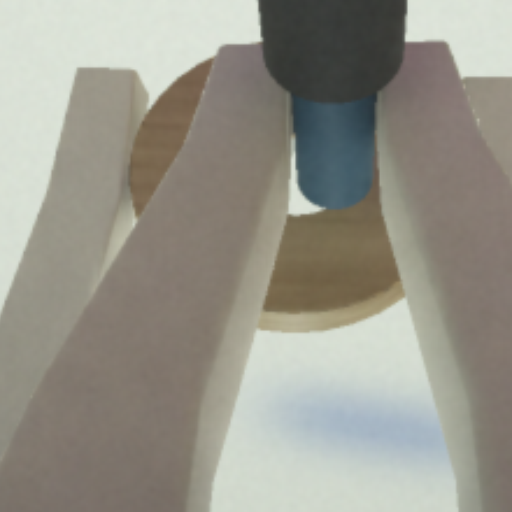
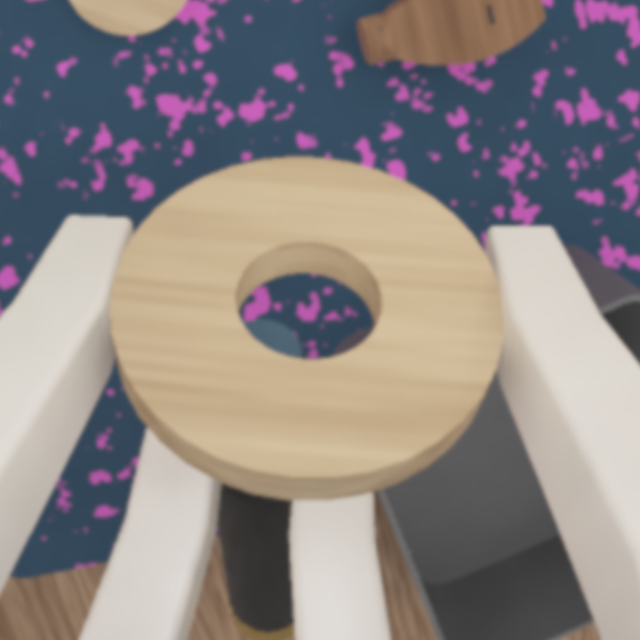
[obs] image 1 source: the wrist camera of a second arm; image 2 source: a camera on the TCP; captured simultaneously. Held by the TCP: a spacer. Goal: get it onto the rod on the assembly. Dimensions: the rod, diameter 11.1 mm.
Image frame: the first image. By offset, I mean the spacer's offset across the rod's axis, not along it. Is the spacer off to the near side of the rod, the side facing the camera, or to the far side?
far
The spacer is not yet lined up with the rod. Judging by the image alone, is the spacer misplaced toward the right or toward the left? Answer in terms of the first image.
Toward the left
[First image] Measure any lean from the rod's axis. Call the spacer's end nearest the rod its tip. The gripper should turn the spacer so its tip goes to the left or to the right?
So the tip goes to the left.
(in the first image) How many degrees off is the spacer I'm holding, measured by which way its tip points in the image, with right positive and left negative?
3°
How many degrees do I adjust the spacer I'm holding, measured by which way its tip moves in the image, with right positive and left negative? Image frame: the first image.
-3°
